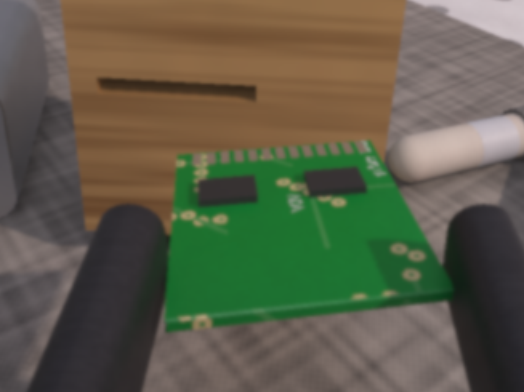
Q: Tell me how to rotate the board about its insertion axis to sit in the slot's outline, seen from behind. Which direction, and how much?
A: Clockwise, 3.5 degrees
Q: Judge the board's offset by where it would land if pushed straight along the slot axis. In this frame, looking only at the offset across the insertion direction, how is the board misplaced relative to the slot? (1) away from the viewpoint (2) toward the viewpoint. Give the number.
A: 2
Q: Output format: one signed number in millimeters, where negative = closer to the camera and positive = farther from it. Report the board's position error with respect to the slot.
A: -10.6
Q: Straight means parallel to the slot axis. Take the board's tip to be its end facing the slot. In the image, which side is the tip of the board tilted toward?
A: Left
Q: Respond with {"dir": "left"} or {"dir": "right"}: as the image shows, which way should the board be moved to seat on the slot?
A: {"dir": "left"}
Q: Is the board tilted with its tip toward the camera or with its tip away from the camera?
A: It's tilted 9.0° with its tip away from the camera.
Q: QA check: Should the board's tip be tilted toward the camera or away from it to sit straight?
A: The tip should be tilted 9.0° toward the camera.
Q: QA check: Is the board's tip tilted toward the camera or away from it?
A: The tip is tilted 9.0° away from the camera.
